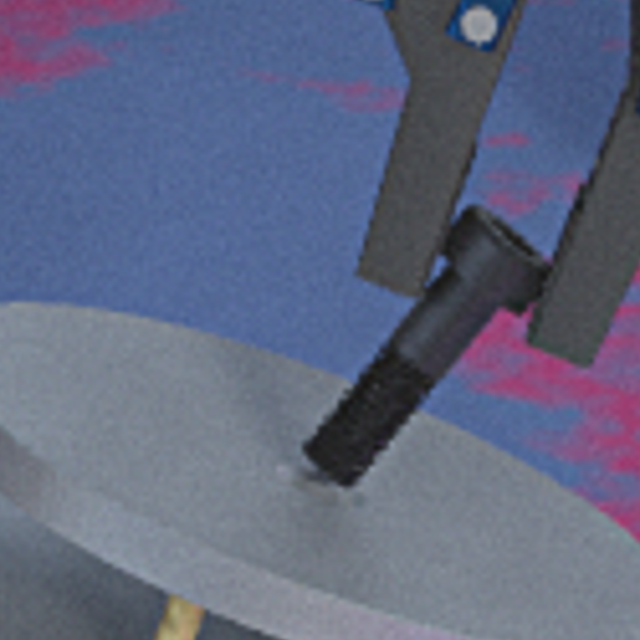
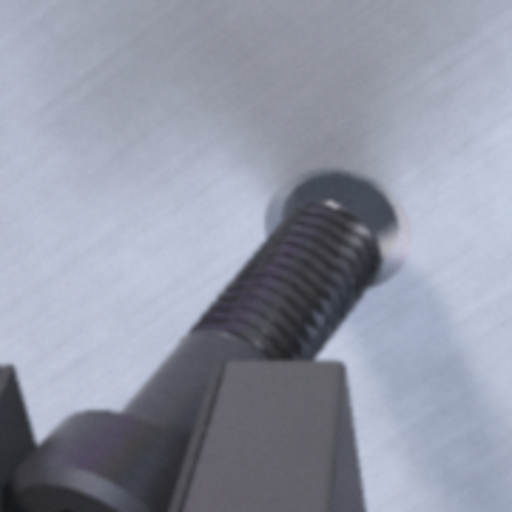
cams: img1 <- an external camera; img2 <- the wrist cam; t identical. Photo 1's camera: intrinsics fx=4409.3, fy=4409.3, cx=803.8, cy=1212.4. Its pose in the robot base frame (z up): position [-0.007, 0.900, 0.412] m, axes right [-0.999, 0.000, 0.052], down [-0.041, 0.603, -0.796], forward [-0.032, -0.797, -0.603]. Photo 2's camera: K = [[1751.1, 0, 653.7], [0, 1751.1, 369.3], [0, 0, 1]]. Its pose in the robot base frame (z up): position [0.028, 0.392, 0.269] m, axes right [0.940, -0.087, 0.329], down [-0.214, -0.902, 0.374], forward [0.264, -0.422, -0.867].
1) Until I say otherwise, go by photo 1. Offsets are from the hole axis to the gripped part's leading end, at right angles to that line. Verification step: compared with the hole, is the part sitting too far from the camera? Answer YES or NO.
NO
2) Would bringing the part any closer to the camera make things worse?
Yes
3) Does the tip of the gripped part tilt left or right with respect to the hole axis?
Left
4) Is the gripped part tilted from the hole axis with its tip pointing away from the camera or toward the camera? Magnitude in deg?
Toward, 1°
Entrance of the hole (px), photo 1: (321, 486)
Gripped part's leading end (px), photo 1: (327, 467)
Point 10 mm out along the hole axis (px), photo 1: (345, 421)
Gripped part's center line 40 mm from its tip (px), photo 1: (503, 249)
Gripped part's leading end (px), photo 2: (334, 243)
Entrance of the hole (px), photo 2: (338, 232)
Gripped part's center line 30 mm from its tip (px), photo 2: (169, 450)
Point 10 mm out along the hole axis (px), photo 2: (323, 294)
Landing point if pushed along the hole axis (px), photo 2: (339, 225)
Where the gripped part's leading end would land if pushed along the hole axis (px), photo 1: (320, 487)
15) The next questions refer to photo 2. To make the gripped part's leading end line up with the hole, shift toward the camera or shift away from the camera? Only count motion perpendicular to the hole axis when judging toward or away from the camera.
Away
